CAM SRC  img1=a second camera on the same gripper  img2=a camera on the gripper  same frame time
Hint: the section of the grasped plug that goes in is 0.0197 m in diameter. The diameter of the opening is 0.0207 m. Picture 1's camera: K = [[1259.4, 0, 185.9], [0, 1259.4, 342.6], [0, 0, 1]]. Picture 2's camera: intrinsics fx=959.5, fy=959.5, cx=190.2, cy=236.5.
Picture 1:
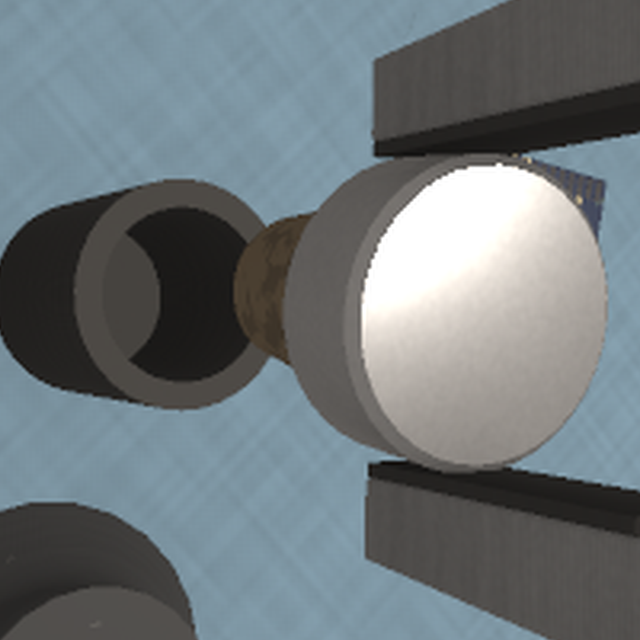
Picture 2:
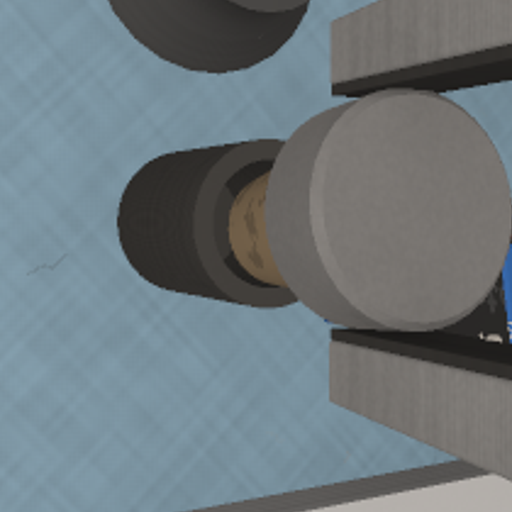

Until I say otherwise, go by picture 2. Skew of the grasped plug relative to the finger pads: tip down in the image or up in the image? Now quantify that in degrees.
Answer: 5 degrees down
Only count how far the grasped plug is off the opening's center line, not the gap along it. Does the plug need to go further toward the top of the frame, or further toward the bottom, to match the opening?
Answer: Further toward the top
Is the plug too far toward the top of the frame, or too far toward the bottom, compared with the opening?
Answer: Too far toward the bottom
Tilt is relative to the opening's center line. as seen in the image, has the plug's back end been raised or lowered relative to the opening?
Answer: it's been raised.
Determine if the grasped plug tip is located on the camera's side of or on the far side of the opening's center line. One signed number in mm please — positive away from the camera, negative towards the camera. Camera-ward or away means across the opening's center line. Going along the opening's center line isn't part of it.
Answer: -7.0
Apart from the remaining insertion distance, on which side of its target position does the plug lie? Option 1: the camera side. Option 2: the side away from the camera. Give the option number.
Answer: 1
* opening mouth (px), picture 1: [184, 294]
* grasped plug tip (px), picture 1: [298, 289]
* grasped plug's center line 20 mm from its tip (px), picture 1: [401, 304]
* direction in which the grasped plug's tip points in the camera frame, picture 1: [-0.41, -0.11, 0.91]
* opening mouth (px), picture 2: [271, 223]
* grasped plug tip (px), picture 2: [278, 229]
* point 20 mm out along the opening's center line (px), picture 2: [338, 225]
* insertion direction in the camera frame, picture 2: [-0.40, -0.02, 0.92]
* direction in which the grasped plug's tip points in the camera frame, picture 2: [-0.39, 0.06, 0.92]
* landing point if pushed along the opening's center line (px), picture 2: [232, 227]
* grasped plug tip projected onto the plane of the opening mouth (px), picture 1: [237, 291]
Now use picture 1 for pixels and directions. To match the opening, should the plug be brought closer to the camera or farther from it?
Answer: Closer
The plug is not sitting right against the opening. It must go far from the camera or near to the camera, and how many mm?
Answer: Near to the camera, by 7.0 mm.
